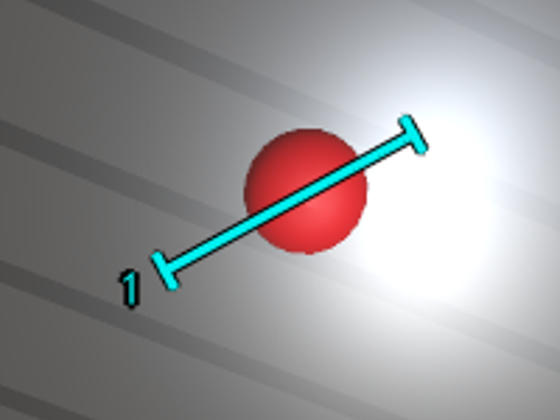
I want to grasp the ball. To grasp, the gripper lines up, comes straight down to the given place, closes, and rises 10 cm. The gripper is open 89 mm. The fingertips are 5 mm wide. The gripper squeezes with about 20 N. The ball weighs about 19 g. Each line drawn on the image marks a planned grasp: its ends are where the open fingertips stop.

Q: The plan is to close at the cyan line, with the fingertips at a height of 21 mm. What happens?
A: It's held firmly, and lifts cleanly.
